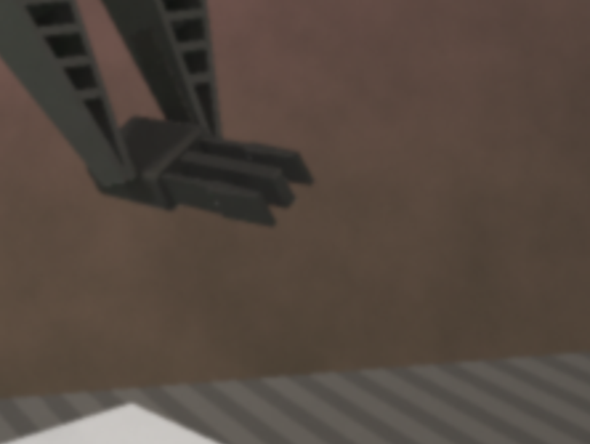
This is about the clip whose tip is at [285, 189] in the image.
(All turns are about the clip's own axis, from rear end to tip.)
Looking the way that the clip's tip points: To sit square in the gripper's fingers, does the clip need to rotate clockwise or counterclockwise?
Counterclockwise
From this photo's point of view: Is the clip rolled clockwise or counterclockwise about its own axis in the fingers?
Counterclockwise
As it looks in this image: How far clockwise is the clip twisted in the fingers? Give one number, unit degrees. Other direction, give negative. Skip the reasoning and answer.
-26
